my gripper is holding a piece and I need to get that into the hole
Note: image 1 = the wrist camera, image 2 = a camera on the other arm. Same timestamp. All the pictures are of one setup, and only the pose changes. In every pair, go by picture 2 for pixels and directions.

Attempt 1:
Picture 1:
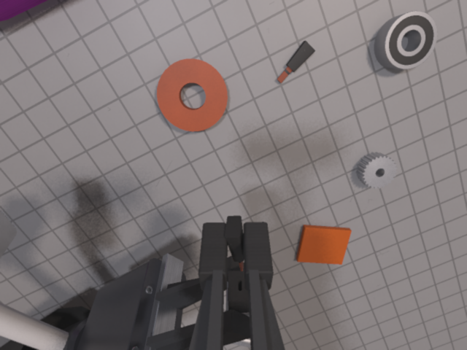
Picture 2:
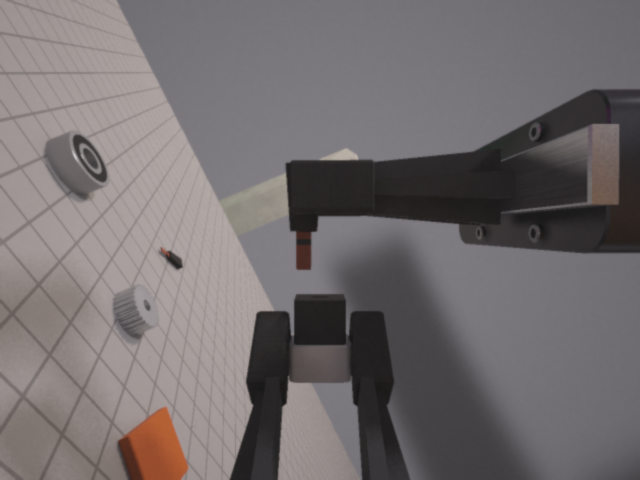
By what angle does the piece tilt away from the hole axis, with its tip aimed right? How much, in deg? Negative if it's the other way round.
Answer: -0.5
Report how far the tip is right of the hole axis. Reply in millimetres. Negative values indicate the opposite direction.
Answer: -5
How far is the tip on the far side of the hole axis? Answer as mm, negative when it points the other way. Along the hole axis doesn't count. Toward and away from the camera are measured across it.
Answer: 1
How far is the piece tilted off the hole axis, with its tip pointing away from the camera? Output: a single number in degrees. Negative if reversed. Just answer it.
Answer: 6.3
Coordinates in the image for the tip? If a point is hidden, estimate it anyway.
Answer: (303, 269)
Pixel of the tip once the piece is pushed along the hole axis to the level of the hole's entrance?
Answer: (303, 296)
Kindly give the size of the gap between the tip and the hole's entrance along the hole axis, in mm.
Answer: 8

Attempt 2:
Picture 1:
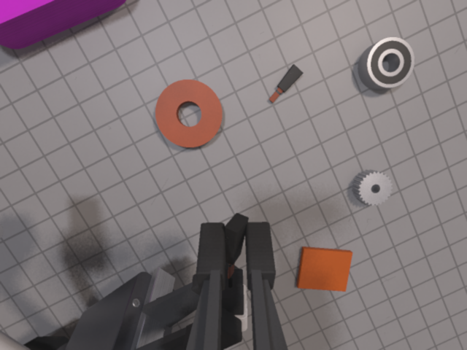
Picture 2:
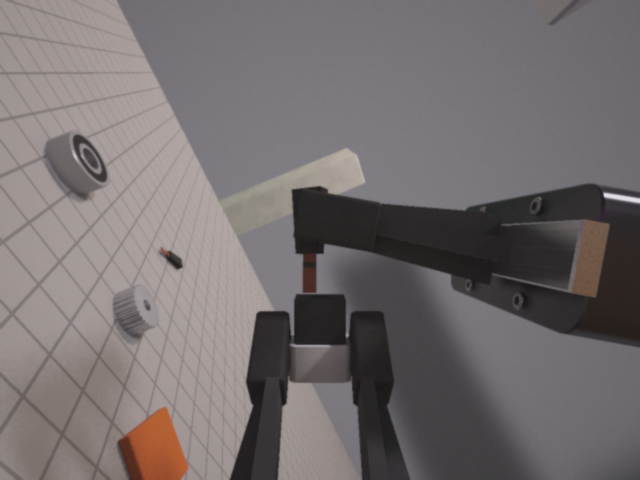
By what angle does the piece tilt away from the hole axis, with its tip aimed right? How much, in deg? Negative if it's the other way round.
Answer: -0.2
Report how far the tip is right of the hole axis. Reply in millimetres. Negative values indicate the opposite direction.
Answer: -3
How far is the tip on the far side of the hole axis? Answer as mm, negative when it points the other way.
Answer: 0
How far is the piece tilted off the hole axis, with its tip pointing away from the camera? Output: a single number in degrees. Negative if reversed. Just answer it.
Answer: -6.6
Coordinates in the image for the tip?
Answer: (309, 292)
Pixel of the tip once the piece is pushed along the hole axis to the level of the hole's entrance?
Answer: (309, 296)
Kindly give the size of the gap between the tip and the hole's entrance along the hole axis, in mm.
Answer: 1

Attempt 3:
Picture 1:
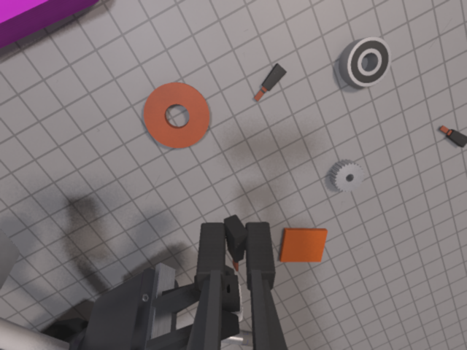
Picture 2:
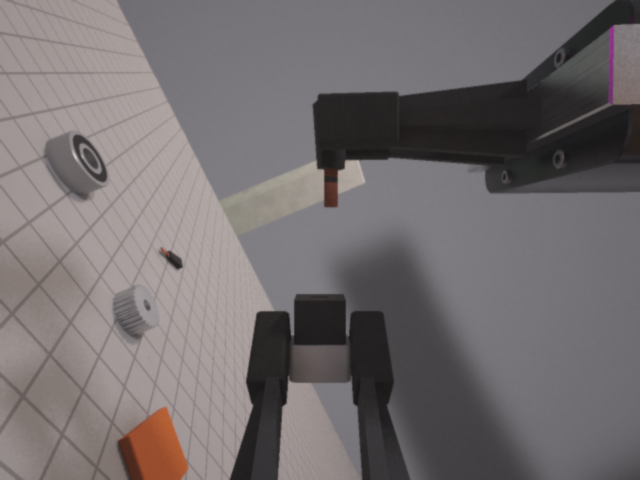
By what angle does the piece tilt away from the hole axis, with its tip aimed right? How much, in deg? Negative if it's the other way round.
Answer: 0.0
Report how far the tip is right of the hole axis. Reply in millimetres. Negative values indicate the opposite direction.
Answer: 3
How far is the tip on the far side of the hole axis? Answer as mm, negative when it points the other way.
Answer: 4
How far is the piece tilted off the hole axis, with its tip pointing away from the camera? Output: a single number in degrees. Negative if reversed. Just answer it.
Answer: -0.3
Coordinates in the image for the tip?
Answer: (330, 207)
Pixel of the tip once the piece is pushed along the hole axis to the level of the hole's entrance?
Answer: (330, 294)
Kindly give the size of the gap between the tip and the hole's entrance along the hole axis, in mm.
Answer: 28
